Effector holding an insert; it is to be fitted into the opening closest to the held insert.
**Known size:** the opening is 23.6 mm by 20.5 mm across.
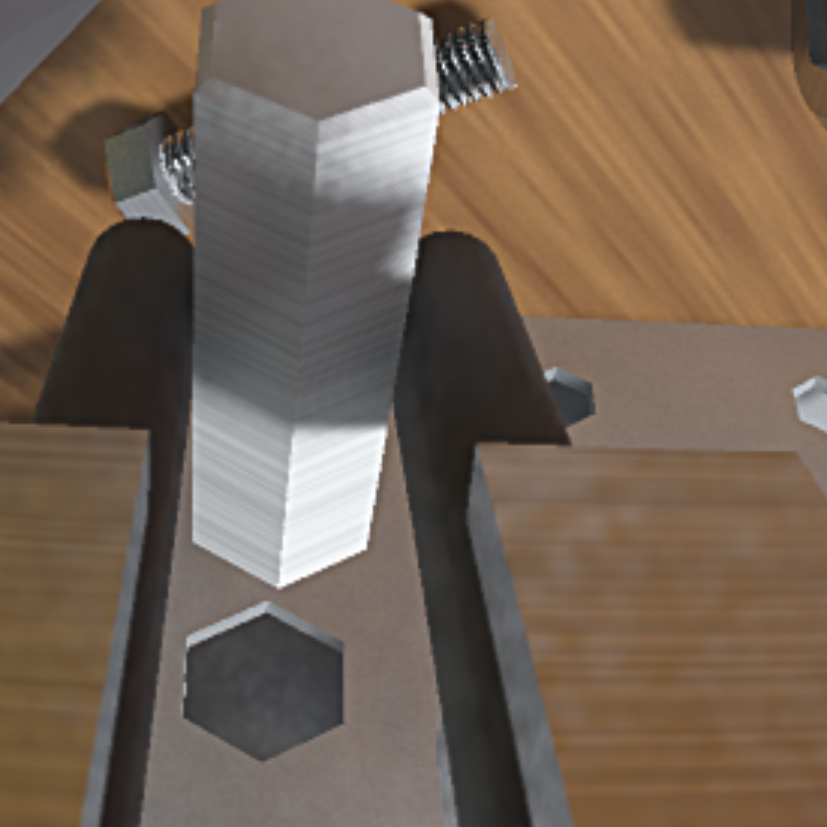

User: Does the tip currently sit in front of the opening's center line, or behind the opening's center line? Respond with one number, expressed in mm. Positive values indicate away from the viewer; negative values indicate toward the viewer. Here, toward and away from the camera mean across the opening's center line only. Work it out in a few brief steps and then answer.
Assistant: Tip at [280, 510], opening at [264, 679]
Gap along the axis ≈ 40.5 mm
Pushed straight in, it lands at [265, 687]
Its miss has a component of 8.4 px toward the viewer
Scale that way ≈ 6.9 px/mm
Offset = 8.4 / 6.9 = 1.2 mm
Answer: -1.2
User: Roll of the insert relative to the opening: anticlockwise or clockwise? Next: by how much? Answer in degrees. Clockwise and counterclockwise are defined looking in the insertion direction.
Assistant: 0 degrees
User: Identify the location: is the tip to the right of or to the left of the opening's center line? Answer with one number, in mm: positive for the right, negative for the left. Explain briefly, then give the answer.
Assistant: Tip at [280, 510], opening at [264, 679]
Gap along the axis ≈ 40.5 mm
Pushed straight in, it lands at [265, 687]
Its miss has a component of 1.0 px to the right
Scale that way ≈ 7.86 px/mm
Offset = 1.0 / 7.86 = 0.1 mm
Answer: +0.1
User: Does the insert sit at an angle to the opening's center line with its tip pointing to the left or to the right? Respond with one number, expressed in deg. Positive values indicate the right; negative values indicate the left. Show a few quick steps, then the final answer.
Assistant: Tip at [280, 510]
50 mm back along its center line: [309, 149]
If it were straight, that would be at [308, 148]
The difference has a component of 1.9 px to the right
At about 12.77 px/mm, that's 1.9 / 12.77 = 0.1 mm
Its rear end leans asin(0.1 / 50) = 0° that way
Answer: 0
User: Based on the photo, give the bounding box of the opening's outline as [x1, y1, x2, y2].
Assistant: [182, 605, 344, 758]
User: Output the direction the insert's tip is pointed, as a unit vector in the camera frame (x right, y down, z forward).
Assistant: [-0.02, 0.67, 0.74]
